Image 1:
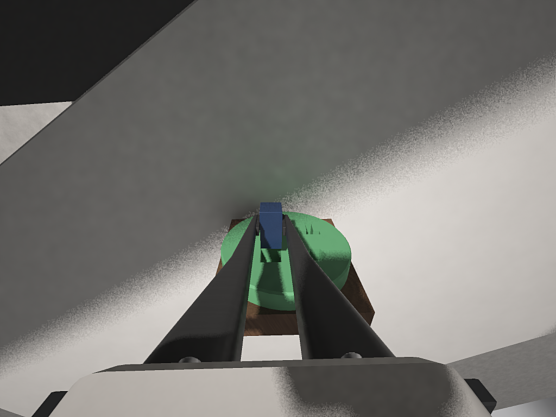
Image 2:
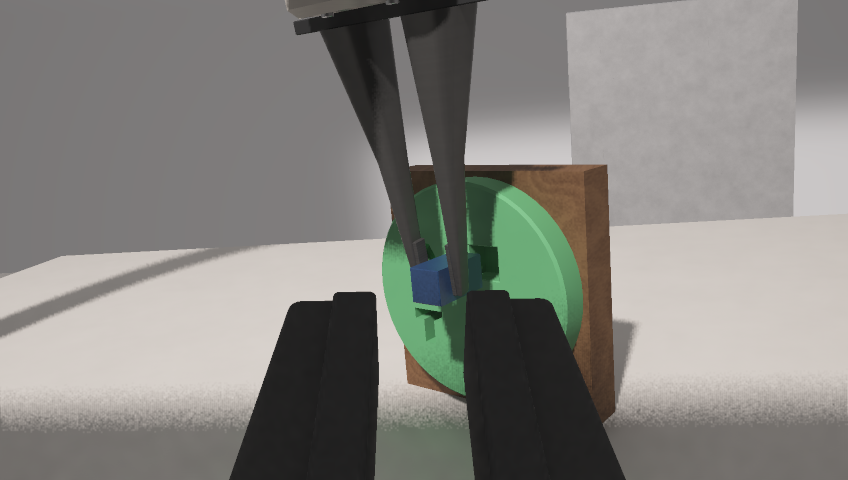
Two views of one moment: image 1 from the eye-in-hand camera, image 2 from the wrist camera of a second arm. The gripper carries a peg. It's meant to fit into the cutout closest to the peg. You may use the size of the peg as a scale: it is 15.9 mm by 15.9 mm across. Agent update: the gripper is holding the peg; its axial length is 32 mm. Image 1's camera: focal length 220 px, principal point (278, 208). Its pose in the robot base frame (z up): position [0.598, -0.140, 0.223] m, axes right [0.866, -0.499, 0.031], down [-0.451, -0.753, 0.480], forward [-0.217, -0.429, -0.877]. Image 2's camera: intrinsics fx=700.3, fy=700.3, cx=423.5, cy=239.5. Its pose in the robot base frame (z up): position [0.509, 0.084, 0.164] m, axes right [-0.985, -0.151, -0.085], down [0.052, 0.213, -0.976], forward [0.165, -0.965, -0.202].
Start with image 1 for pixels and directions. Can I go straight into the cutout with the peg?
Yes. It's lined up and straight, so slide it straight in.
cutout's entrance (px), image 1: (270, 254)
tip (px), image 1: (270, 242)
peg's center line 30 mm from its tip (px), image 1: (270, 209)
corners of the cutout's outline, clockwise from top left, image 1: (261, 248), (280, 248), (281, 261), (260, 262)
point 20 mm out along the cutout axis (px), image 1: (270, 234)
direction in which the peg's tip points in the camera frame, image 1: [-0.01, 0.88, 0.47]
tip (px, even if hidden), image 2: (467, 268)
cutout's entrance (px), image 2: (483, 263)
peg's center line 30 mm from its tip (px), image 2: (427, 286)
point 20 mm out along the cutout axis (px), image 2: (458, 273)
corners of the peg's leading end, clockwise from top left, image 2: (453, 252), (479, 254), (482, 286), (456, 282)
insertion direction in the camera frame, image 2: [0.63, -0.21, 0.75]
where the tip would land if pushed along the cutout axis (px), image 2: (483, 262)
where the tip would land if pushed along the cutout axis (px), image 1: (271, 255)

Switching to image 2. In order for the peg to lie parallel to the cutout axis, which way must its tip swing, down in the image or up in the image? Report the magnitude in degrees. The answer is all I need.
0 degrees
